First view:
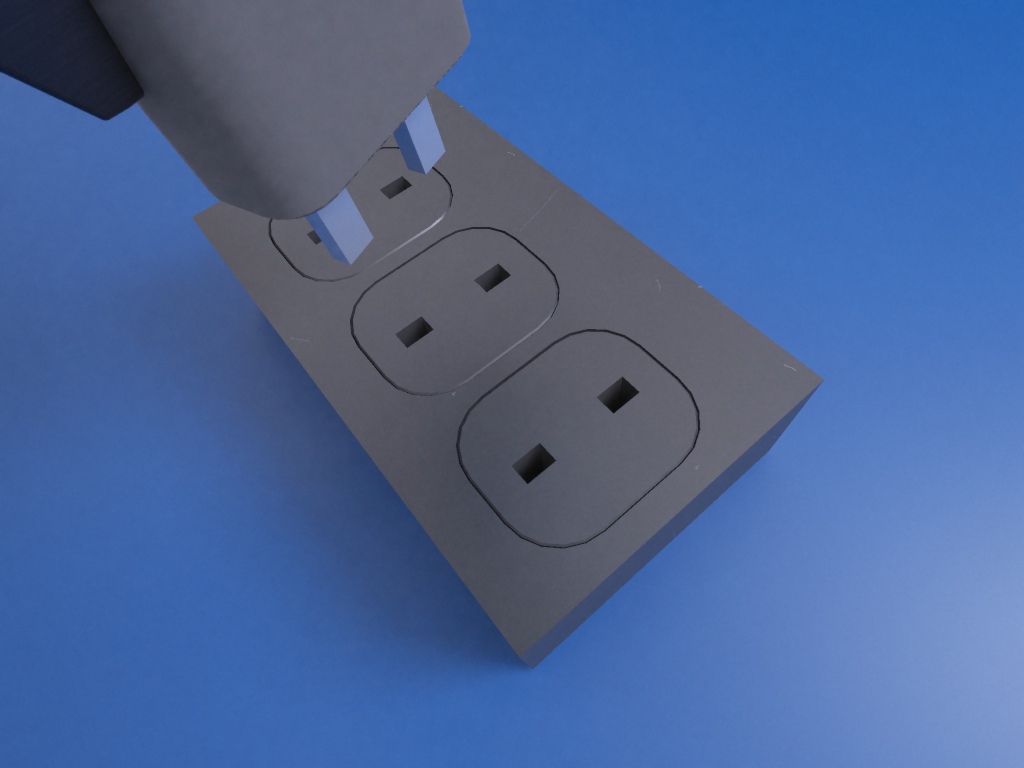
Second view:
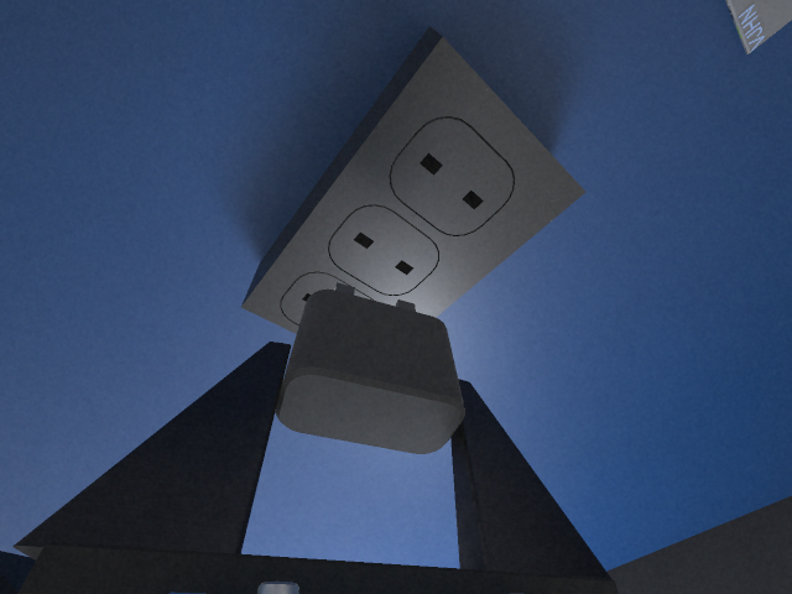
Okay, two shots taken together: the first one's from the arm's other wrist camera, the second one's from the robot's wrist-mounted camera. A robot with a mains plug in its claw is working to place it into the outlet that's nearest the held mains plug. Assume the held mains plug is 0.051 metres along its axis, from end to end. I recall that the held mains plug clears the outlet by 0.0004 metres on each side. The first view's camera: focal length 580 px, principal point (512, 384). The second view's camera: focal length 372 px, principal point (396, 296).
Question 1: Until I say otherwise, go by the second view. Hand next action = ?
Swing the mains plug's rear end 6° away from the camera, pivoting on its leading end. Roll it 20° clockwise, as seen from its rear end. Move the mains plug 3.8 mm right and 4.0 mm away from the camera. Then push it straight in.
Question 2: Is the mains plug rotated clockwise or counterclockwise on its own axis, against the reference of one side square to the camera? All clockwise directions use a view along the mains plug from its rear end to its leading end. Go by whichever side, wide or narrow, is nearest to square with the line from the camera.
Clockwise
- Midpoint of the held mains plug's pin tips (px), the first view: (392, 204)
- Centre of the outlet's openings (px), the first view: (454, 304)
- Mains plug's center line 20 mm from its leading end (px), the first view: (341, 100)
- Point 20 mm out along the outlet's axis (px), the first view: (436, 242)
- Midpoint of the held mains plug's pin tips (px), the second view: (375, 297)
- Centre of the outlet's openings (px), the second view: (384, 254)
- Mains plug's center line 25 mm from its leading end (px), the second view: (373, 344)
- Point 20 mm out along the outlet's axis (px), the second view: (385, 283)
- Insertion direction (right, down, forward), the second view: [-0.04, -0.64, 0.77]
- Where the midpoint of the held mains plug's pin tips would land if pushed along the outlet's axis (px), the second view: (375, 246)
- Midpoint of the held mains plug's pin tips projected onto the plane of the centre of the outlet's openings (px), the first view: (432, 315)
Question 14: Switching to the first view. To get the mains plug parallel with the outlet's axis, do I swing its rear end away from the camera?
No
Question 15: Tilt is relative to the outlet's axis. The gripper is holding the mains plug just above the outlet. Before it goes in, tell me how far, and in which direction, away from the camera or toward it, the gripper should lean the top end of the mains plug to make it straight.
3 degrees, toward the camera
